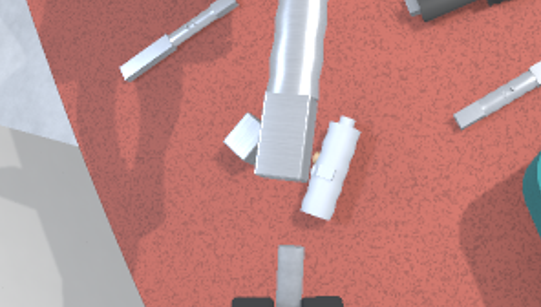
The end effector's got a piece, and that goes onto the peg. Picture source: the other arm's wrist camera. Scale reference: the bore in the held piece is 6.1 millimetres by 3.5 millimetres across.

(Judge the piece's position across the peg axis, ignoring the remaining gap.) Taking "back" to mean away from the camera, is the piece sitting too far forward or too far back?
too far forward

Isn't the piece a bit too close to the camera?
Yes

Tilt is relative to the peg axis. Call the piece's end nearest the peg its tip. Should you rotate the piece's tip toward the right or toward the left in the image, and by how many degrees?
Toward the right, 6°

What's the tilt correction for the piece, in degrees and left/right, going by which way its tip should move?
6° right

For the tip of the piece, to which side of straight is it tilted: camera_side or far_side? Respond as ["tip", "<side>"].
["tip", "camera_side"]

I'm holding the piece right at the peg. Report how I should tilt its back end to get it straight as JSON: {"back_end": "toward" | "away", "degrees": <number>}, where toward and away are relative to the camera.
{"back_end": "toward", "degrees": 8}

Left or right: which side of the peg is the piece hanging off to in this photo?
left

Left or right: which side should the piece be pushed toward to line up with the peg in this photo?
right

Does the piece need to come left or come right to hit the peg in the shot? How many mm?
Right, 2.6 mm
